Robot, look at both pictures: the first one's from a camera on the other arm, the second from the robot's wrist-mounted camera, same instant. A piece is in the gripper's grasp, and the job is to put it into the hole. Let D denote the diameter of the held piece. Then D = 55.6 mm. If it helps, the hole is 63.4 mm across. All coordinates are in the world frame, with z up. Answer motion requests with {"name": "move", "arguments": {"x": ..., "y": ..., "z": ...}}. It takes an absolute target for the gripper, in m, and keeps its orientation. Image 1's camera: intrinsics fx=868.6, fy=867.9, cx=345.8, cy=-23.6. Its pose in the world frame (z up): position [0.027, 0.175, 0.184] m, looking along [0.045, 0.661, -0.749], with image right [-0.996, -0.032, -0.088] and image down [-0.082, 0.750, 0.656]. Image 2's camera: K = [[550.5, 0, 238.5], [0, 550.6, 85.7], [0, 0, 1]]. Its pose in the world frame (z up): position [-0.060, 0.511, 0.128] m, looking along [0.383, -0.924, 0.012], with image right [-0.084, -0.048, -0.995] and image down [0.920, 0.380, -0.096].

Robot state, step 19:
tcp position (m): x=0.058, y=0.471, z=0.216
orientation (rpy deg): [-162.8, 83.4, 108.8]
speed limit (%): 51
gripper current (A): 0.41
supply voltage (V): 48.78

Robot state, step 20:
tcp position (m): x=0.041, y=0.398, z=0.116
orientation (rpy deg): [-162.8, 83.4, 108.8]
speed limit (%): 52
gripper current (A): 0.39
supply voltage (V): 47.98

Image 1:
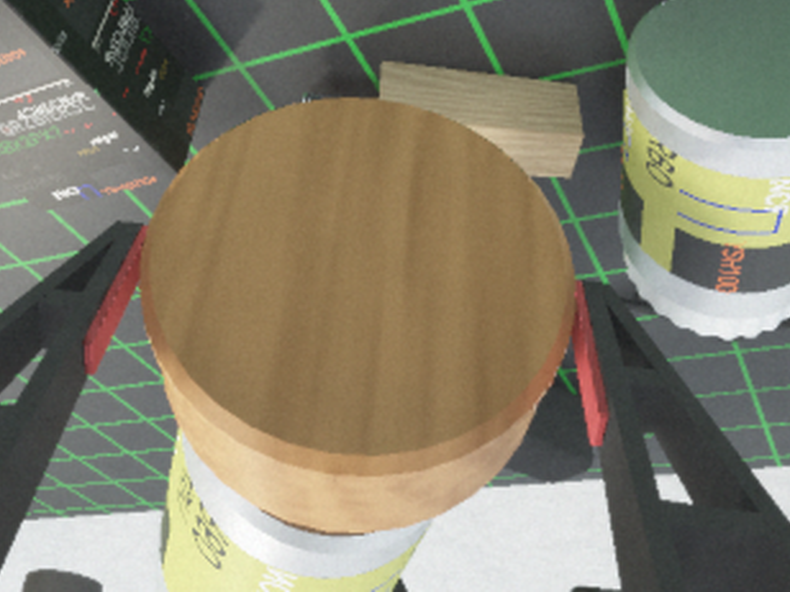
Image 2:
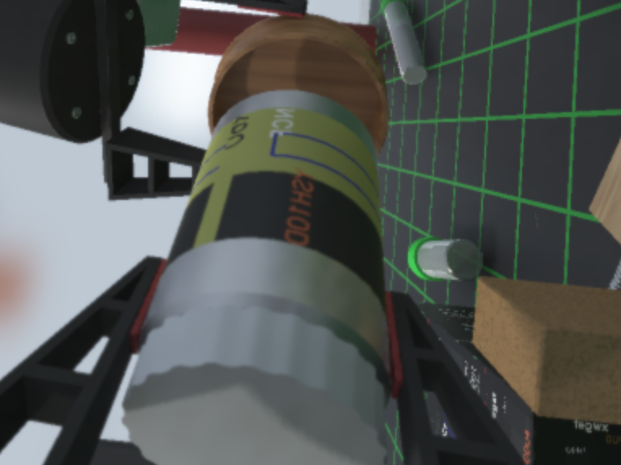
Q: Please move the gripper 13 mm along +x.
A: {"name": "move", "arguments": {"x": 0.054, "y": 0.398, "z": 0.116}}
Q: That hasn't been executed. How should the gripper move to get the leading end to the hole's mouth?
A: {"name": "move", "arguments": {"x": 0.038, "y": 0.375, "z": 0.114}}
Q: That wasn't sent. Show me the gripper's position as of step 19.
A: x=0.058, y=0.471, z=0.216
